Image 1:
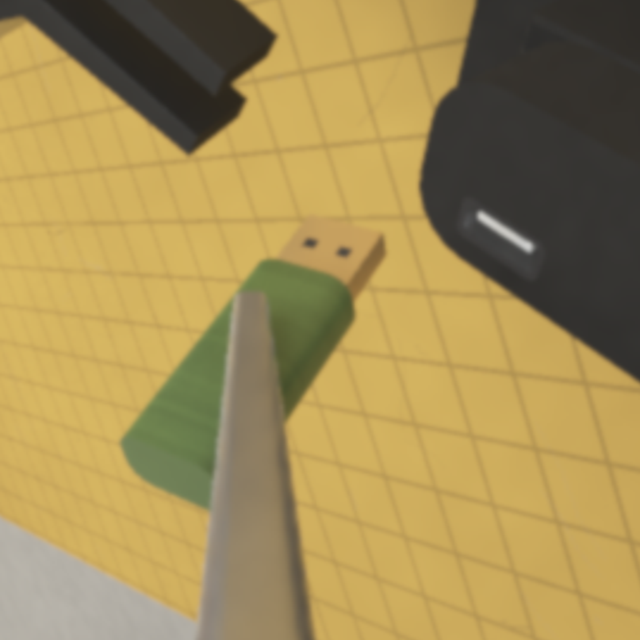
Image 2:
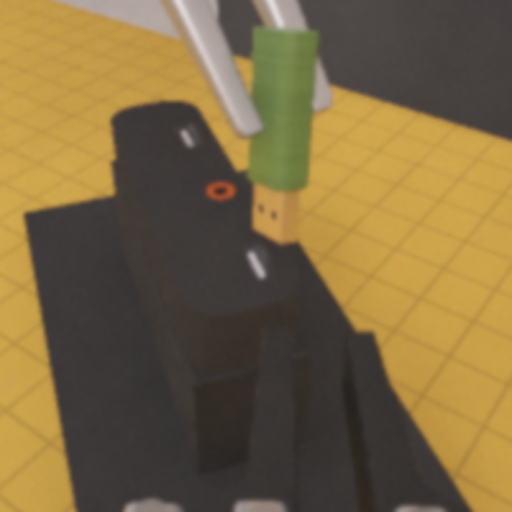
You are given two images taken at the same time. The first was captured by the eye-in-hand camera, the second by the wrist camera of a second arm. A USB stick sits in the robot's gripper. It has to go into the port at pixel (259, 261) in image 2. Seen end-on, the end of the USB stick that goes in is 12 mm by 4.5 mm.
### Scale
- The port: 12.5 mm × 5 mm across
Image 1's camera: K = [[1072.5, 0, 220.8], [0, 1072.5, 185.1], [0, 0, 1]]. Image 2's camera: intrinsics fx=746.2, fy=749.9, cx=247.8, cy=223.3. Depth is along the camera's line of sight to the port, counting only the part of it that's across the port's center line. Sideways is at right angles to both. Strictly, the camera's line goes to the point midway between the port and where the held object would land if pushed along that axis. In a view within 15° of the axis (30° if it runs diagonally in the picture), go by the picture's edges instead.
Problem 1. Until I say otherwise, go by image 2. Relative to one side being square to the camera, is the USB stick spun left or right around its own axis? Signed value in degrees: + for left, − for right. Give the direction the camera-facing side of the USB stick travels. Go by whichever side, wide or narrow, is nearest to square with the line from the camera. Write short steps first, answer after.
Across its tip, its midline runs from x=266, y=236 to x=282, y=233
Square to the camera, that would run from x=264, y=234 to x=284, y=235
So it's rolled about 34° right
Final answer: -34
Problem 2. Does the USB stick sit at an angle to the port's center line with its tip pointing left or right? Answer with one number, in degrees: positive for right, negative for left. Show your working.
Tip at x=274, y=234
30 mm back along its center line: x=281, y=102
If it were straight, that would be at x=277, y=117
The difference has a component of 5.1 px right
At about 4.78 px/mm, that's 5.1 / 4.78 = 1.1 mm
Its tail end leans asin(1.1 / 30) = 2° that way, so its tip points left
Final answer: -2
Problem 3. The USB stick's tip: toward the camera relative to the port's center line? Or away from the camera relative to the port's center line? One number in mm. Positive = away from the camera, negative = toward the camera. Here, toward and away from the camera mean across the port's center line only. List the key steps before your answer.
Image 2: tip at x=274, y=234, port at x=259, y=261
Image 1: tip at x=348, y=233, port at x=499, y=238
Let g be the gap along the axis, d the offset away from image 2's camera, and s the offset to the right in image 2
s ≈ 3.5 mm
In image 2 it looks 6.0 mm out along the axis: 0.77 g + 0.64 d - 0.01 s = 6.0
In image 1 it looks -12.0 mm across the axis (down is positive): 0.98 d + 0.18 s = -12.0
Solving: g = 18.5 mm, d = -12.9 mm
Final answer: -12.9
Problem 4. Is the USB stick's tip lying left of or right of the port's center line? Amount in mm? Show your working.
Tip at x=274, y=234, port at x=259, y=261
Gap along the axis ≈ 18.5 mm
Pushed straight in, it lands at x=273, y=295
Its miss has a component of 13.9 px right
Scale that way ≈ 4.01 px/mm
Offset = 13.9 / 4.01 = 3.5 mm
Final answer: 3.5 mm right
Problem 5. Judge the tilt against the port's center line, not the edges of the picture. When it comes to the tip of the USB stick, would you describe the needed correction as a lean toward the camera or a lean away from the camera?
Away
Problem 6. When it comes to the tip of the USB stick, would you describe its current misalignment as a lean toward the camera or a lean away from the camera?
Toward
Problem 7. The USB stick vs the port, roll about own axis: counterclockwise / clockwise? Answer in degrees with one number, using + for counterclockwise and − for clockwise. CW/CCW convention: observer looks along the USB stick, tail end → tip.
+11
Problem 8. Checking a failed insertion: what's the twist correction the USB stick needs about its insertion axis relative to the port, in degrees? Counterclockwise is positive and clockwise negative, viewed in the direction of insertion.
-11°
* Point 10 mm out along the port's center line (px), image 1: x=455, y=265
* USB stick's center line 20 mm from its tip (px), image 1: x=278, y=329
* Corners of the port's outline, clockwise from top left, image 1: x=469, y=203, x=538, y=248, x=530, y=274, x=462, y=229
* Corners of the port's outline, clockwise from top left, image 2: x=242, y=248, x=260, y=244, x=277, y=274, x=258, y=278
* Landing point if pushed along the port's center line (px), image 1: x=432, y=186
